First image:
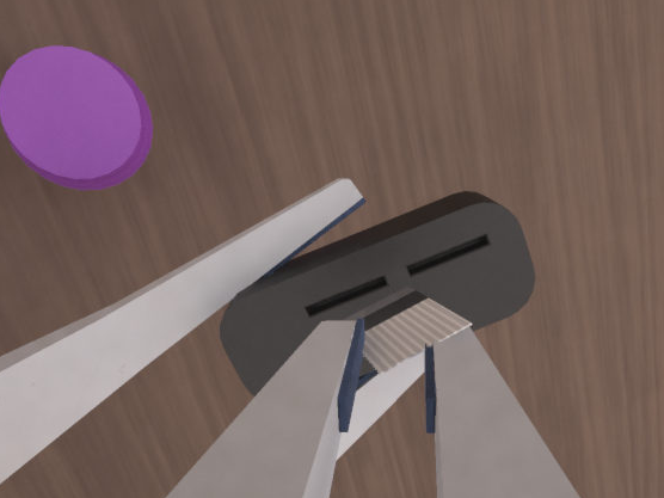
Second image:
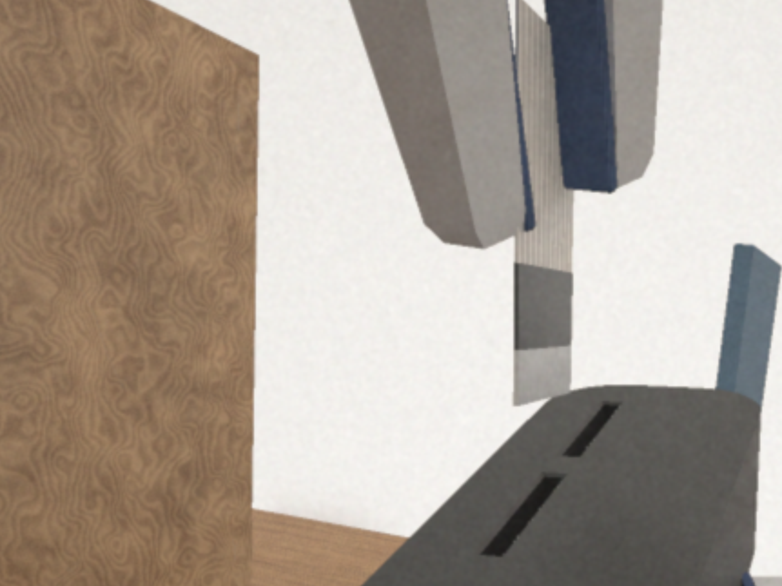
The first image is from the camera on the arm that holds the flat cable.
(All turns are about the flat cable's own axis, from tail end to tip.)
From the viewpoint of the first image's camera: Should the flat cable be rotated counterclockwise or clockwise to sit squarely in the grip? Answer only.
Clockwise
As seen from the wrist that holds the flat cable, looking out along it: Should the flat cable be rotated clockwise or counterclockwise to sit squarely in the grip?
Clockwise
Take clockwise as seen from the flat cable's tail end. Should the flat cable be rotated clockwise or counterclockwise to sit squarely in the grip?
Clockwise
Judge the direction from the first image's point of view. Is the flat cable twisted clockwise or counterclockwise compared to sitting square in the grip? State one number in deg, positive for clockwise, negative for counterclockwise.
-23.4
